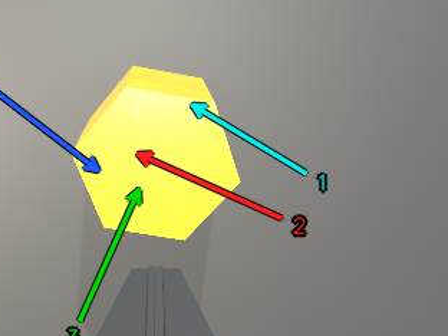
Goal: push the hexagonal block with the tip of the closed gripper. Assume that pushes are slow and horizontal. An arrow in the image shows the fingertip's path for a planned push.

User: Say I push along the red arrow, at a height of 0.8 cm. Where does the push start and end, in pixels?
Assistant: From [280, 217] to [138, 154]

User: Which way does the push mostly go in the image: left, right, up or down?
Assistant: left

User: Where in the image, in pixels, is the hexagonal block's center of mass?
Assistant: [156, 147]

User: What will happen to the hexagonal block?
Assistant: It slides, and turns clockwise by about 30° (seen from above).
